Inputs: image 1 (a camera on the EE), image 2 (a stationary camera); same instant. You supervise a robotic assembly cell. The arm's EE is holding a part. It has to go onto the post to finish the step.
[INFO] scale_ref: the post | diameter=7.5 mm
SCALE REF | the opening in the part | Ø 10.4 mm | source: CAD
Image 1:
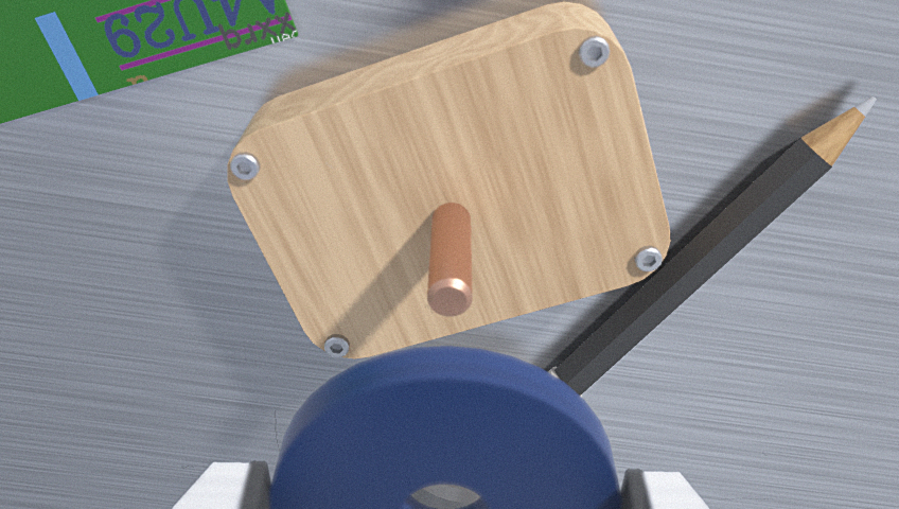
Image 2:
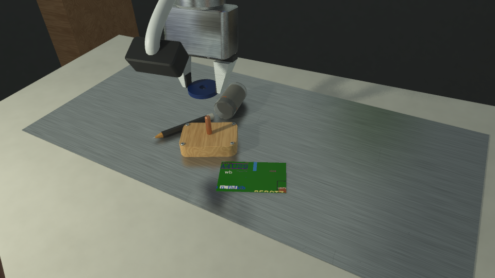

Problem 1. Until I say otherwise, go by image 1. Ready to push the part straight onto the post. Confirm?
Yes. It's lined up and straight, so slide it straight on.
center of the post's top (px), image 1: (449, 300)
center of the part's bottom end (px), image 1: (446, 479)
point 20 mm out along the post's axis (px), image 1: (448, 378)
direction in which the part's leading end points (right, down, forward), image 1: [0.01, -0.50, 0.86]
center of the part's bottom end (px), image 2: (203, 90)
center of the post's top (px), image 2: (207, 116)
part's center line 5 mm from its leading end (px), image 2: (203, 87)
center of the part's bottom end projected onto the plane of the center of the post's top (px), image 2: (207, 116)
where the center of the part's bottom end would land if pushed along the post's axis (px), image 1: (449, 297)
